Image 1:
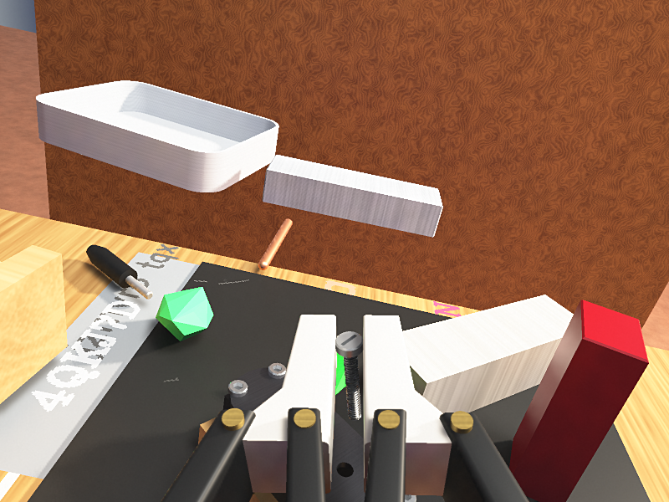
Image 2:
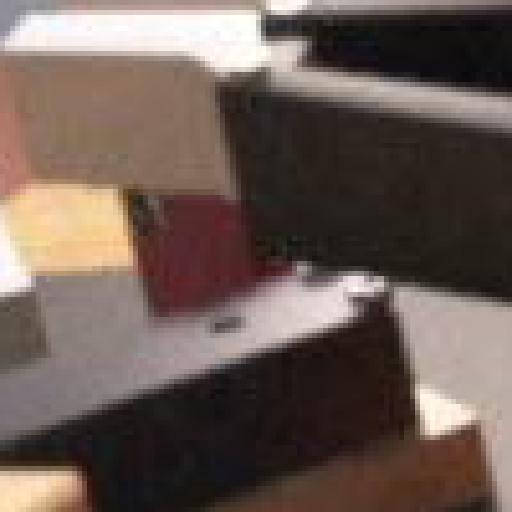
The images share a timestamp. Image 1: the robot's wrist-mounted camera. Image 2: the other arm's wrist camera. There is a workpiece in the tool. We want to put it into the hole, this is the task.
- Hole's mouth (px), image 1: [345, 469]
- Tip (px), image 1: [354, 415]
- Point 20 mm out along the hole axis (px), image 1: [359, 420]
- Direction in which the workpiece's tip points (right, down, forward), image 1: [0.06, 0.86, 0.51]
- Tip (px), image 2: [149, 230]
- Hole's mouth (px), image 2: [226, 325]
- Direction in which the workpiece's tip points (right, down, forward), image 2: [0.13, 0.85, 0.51]
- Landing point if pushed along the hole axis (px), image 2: [175, 331]
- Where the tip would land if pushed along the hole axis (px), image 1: [345, 449]
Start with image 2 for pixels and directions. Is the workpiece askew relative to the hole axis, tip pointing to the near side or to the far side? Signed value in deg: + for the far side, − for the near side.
15
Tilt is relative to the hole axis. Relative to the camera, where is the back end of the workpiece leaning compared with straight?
Toward the camera
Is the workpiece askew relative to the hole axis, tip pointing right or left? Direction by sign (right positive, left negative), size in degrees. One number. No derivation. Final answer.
3
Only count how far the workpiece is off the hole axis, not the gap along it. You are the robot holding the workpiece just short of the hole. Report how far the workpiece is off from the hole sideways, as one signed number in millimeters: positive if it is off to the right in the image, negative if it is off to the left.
-7 mm
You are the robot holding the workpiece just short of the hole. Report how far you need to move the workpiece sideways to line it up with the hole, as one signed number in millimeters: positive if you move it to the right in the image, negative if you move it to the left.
+7 mm
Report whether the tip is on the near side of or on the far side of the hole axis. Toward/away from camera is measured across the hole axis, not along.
Far side
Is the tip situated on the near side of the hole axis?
No
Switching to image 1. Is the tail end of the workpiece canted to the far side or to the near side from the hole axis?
Near side
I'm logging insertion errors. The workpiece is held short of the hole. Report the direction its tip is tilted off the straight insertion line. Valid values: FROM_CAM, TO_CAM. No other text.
FROM_CAM
